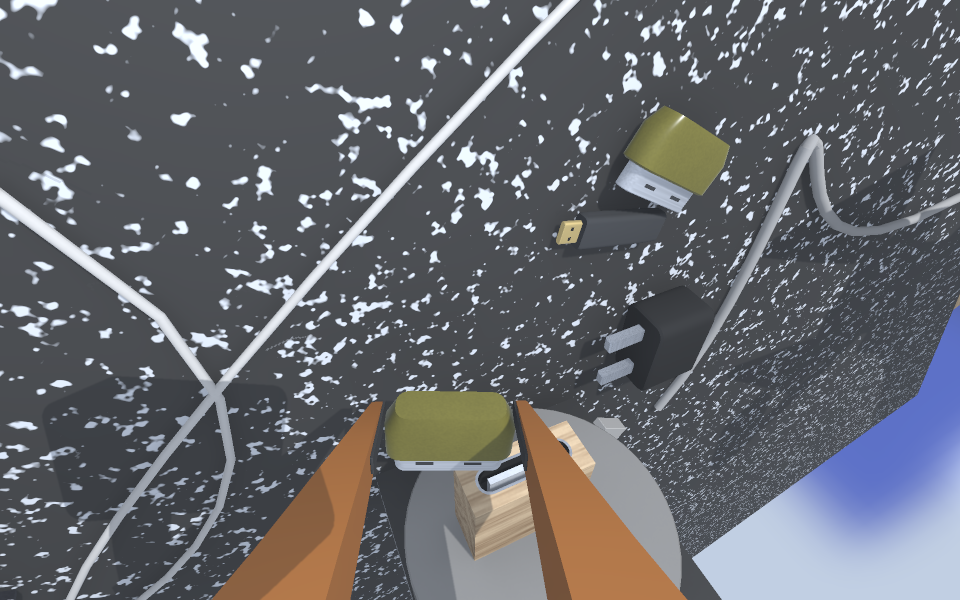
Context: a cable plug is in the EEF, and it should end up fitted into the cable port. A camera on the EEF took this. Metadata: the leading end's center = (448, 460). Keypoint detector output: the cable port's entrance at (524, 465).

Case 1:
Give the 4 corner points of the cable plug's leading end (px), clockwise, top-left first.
(396, 450), (499, 450), (501, 471), (394, 471)
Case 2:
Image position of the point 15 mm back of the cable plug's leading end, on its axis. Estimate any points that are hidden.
(450, 428)
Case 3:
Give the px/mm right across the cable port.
3.1
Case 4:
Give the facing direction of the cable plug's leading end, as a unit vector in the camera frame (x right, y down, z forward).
[-0.07, 0.81, 0.59]
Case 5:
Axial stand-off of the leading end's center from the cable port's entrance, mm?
9.0 mm
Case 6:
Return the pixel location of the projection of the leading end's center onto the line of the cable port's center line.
(527, 450)
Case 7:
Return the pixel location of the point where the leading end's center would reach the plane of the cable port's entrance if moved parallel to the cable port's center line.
(449, 475)
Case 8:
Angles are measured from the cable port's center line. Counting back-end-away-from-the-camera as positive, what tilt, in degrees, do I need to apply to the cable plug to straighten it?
-7 degrees
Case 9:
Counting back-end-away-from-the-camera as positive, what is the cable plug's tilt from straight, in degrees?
7 degrees
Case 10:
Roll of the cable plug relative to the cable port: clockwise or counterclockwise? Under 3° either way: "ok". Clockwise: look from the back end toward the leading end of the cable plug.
Clockwise
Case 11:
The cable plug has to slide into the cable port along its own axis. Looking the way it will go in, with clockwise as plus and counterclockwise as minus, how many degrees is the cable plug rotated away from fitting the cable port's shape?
+22°
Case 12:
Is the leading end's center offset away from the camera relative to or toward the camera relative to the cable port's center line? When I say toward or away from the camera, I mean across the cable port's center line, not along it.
Toward
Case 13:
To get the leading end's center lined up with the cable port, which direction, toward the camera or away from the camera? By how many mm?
Away, 5.2 mm
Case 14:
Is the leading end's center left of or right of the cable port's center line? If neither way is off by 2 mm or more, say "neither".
Left
